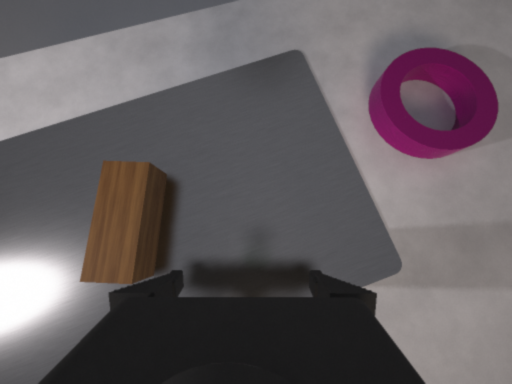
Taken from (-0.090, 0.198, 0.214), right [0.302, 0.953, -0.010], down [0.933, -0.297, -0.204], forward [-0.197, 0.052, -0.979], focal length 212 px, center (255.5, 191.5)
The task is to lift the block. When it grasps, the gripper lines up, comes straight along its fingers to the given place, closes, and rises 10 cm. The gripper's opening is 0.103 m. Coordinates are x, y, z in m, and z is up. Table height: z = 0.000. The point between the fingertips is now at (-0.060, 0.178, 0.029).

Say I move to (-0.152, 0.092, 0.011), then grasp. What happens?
It's held firmly, and lifts cleanly.

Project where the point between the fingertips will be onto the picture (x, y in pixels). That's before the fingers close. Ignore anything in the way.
(135, 207)

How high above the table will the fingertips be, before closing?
0.011 m

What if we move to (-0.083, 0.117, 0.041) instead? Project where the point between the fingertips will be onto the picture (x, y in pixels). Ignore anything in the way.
(161, 276)

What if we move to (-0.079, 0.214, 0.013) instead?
(278, 241)
